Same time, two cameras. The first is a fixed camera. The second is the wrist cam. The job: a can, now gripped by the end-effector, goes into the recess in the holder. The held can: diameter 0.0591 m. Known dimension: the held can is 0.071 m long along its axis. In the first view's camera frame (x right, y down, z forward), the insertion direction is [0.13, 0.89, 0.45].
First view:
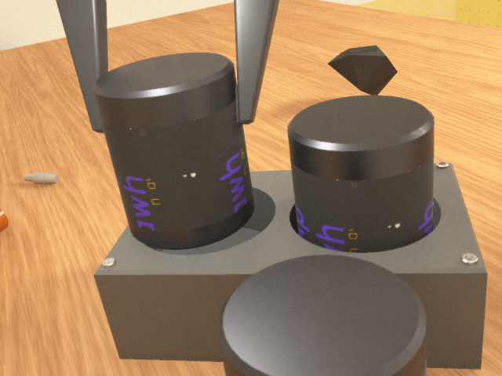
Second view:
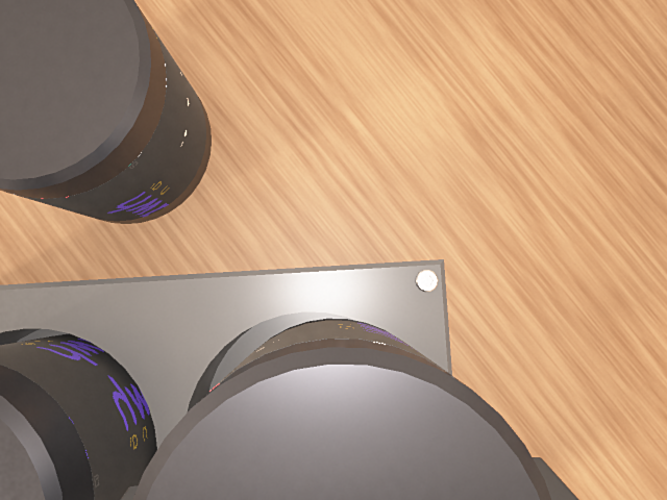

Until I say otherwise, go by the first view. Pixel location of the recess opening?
[206, 215]

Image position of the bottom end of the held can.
[193, 217]

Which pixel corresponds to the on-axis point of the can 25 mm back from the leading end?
[183, 169]

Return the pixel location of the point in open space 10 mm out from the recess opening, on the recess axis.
[202, 197]

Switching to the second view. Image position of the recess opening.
[310, 439]

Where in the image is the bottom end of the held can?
[334, 432]

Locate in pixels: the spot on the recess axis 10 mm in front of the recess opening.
[309, 450]

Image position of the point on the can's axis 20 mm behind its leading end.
[335, 456]

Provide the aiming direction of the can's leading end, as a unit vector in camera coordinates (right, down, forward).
[-0.02, 0.07, 1.00]

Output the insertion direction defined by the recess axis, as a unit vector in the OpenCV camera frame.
[-0.02, 0.07, 1.00]

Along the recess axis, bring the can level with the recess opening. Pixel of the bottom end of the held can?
[334, 432]

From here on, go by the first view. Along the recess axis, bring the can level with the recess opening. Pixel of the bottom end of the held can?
[193, 217]

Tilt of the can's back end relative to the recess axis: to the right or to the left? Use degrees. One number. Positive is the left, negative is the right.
0

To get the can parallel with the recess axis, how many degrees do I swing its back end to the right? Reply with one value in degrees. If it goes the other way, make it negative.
0

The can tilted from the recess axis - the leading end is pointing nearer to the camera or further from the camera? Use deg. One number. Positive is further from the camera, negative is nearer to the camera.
0
